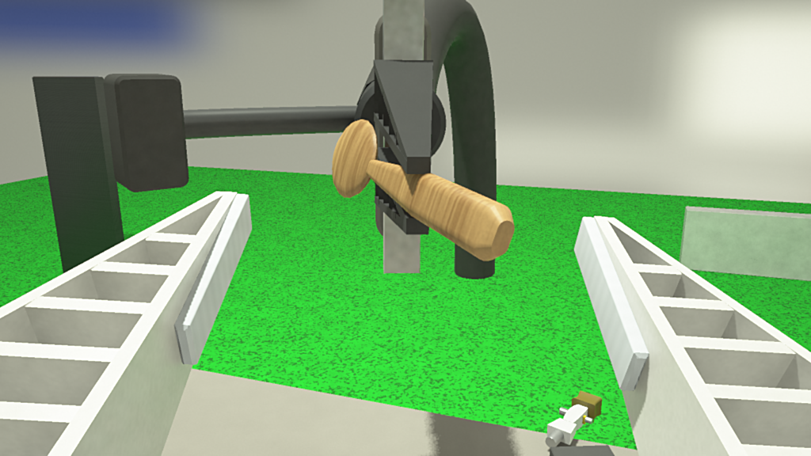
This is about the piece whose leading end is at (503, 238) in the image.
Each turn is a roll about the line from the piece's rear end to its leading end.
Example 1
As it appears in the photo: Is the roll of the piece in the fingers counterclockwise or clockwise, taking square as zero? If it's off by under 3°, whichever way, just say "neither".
clockwise

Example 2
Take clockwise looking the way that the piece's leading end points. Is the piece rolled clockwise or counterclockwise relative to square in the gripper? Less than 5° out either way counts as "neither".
counterclockwise

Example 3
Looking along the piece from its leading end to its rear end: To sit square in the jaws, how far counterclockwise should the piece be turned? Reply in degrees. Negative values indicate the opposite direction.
19

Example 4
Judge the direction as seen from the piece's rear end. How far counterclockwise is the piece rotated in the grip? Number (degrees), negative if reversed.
19
